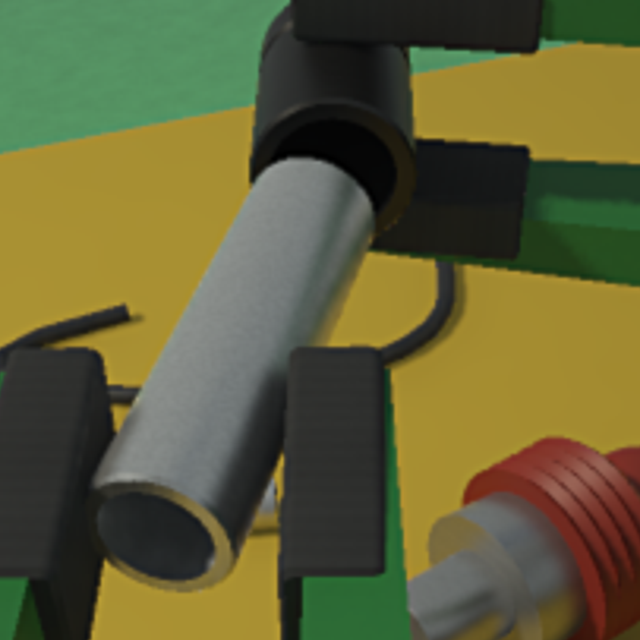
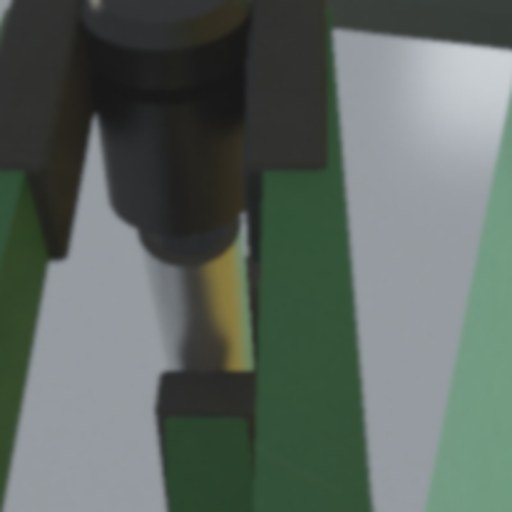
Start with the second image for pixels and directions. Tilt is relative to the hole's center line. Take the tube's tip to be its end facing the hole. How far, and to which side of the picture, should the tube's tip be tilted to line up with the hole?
2° to the right
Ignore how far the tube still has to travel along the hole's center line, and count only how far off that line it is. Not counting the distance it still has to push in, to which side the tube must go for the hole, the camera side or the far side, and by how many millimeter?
To the camera side, 2.0 mm.
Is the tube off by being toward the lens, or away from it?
Away from the lens, 2.0 mm.
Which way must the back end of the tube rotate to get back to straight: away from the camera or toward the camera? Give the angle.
Toward the camera, 14°
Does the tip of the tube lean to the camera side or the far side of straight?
It leans to the camera side, by 14°.
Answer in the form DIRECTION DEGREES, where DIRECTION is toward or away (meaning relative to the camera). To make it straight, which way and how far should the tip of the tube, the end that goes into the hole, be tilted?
away 14
